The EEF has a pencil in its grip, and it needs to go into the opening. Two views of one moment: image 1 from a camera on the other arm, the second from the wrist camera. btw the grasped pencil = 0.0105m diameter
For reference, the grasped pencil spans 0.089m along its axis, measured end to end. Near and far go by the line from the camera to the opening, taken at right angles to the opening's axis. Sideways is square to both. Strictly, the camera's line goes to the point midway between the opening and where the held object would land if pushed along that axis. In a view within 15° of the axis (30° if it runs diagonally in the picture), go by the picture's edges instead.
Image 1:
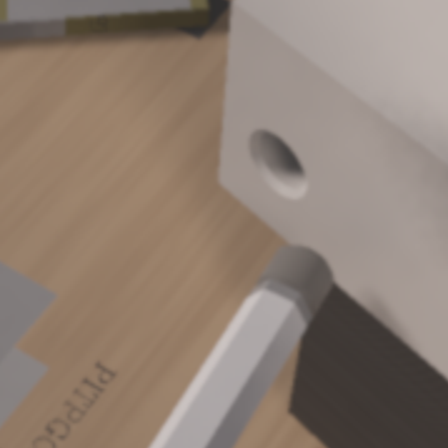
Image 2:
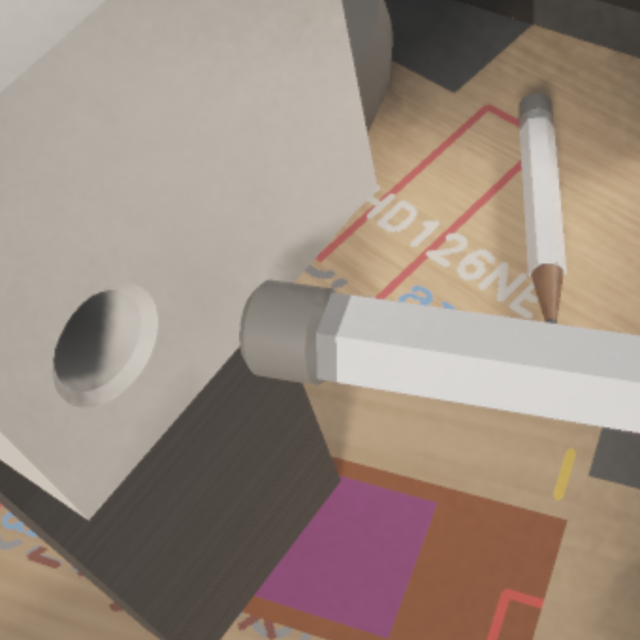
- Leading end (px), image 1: (307, 263)
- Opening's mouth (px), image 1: (277, 164)
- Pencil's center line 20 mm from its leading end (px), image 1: (250, 353)
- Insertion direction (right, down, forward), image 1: [0.75, -0.51, 0.42]
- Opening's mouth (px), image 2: (107, 346)
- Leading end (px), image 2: (256, 326)
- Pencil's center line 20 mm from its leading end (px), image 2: (433, 353)
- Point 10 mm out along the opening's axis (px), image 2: (183, 390)
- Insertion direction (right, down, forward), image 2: [-0.82, -0.44, 0.36]
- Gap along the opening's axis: 5.4 mm
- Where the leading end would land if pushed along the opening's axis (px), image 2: (219, 306)
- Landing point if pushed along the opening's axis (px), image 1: (330, 246)
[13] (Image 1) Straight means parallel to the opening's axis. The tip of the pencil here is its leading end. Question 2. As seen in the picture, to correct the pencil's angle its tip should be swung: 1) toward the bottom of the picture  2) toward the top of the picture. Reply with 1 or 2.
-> 1
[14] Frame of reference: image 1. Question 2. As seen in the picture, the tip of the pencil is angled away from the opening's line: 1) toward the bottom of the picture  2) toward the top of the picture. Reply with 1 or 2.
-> 2
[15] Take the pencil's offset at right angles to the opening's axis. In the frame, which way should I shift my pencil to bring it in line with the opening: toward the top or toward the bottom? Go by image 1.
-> top
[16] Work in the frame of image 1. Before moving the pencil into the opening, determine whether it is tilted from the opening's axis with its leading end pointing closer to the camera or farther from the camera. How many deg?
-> 10° farther
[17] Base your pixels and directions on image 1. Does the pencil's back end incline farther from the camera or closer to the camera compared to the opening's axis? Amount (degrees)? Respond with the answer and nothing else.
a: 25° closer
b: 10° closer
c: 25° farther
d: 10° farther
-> b
